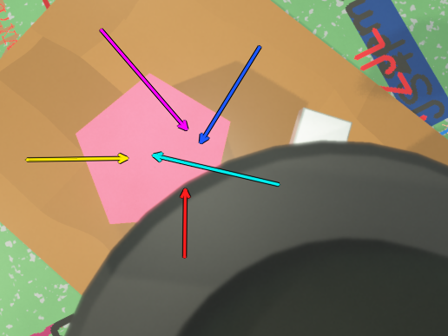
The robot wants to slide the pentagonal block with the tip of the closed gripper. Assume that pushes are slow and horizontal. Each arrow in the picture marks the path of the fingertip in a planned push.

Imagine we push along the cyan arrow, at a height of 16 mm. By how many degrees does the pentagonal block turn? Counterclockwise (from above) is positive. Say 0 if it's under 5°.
0
